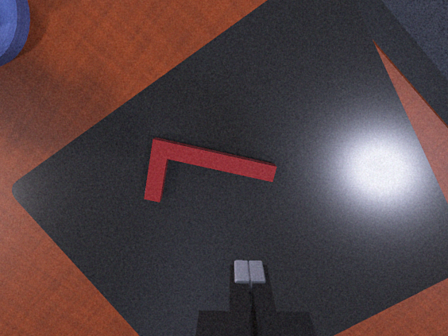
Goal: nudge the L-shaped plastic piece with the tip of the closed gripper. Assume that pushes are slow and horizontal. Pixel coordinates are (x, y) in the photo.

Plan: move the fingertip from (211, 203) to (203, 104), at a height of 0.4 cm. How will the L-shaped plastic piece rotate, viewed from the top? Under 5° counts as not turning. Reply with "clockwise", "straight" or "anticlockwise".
anticlockwise
